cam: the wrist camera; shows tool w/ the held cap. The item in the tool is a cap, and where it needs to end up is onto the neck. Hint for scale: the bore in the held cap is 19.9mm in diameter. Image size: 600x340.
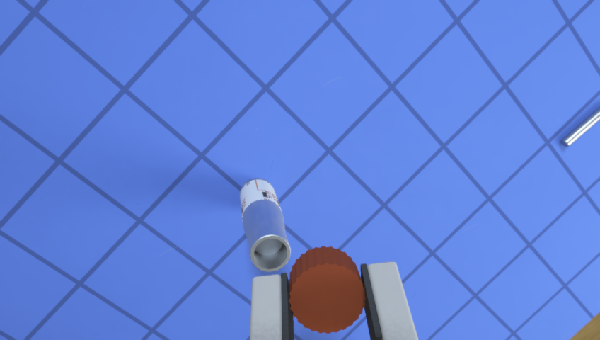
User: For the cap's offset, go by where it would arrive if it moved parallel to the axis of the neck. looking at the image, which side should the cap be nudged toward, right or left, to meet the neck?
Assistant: left

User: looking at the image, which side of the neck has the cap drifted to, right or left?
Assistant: right

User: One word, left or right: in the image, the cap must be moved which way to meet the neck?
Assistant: left

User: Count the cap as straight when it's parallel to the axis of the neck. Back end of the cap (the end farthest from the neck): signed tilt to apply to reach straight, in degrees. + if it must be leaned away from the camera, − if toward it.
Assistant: 6°

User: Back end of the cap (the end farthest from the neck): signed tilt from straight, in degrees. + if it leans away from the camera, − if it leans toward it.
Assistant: -6°

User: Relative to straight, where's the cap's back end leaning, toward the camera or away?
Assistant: It's leaning toward the camera.

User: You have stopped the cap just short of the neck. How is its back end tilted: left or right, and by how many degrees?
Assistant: Left, 7°

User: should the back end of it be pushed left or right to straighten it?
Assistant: right

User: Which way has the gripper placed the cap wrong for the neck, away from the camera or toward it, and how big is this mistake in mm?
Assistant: Toward the camera, 1.9 mm.

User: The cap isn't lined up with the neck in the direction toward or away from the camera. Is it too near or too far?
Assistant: Too near

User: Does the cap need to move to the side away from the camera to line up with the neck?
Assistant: Yes
